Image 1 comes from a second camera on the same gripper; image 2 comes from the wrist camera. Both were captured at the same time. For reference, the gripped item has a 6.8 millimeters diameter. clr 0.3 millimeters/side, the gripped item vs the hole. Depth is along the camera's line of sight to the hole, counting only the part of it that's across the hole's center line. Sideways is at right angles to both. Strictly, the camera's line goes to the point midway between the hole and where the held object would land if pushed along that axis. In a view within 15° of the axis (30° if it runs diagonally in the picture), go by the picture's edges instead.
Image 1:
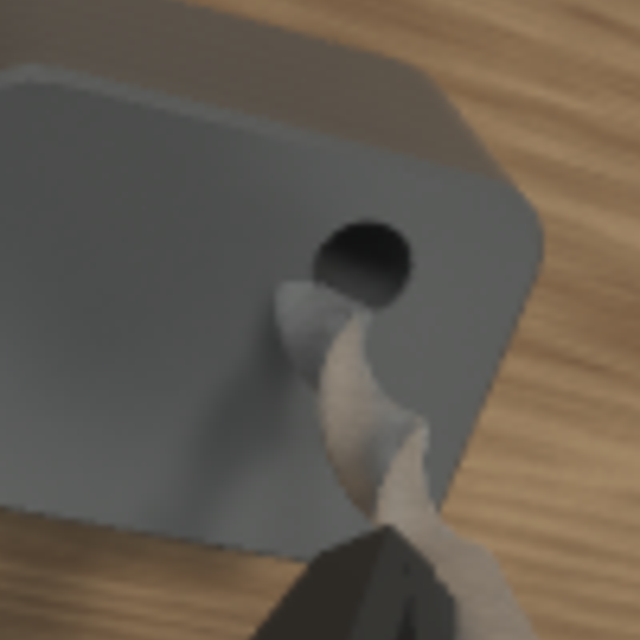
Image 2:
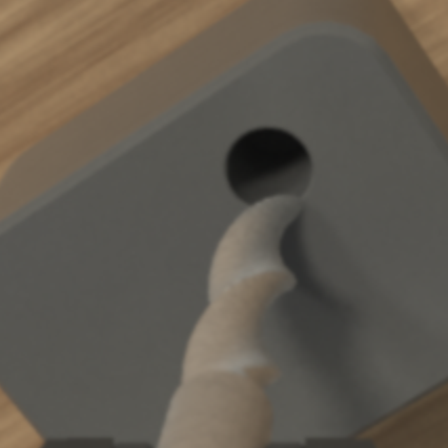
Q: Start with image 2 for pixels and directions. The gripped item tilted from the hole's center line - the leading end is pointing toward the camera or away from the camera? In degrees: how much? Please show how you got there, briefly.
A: If it were straight, the gripped item would be seen about 20° from end-on
It's seen about 20° from end-on
Its tail end leans 20 - 20 = 0°
Answer: 0°
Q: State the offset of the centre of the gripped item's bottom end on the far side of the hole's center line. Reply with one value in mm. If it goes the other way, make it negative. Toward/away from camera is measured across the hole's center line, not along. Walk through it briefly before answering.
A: Image 2: leading end at (266, 217), hole at (268, 170)
Image 1: leading end at (316, 304), hole at (362, 269)
Let g be the gap along the axis, d the offset away from image 2's camera, and s the offset to the right in image 2
s ≈ 0.4 mm
In image 2 it looks 4.1 mm out along the axis: 0.31 g + 0.95 d = 4.1
In image 1 it looks 0.6 mm out along the axis: 0.48 g + 0.03 d + 0.88 s = 0.6
Solving: g = 0.3 mm, d = 4.2 mm
Answer: 4.2
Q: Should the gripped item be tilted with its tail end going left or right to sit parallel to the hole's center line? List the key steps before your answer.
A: Leading end at (266, 217)
30 mm back along its center line: (233, 363)
If it were straight, that would be at (246, 361)
The difference has a component of 12.4 px left
At about 14.43 px/mm, that's 12.4 / 14.43 = 0.9 mm
Its tail end leans asin(0.9 / 30) = 2° that way, so its leading end points right
Answer: right
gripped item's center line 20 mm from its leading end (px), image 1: (374, 434)
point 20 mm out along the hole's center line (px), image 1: (433, 400)
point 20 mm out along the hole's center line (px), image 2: (256, 253)
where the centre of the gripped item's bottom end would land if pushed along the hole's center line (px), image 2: (266, 216)
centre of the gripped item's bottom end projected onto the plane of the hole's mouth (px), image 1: (315, 302)
